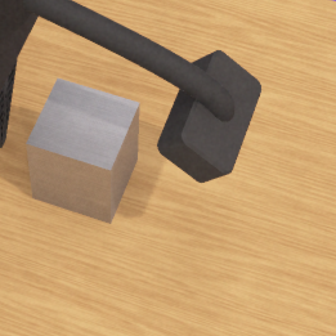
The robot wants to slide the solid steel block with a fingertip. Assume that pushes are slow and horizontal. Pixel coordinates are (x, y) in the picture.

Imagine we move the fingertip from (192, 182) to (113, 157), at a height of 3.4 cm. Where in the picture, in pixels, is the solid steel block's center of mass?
(84, 151)

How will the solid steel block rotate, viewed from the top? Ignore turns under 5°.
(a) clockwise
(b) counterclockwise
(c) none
c
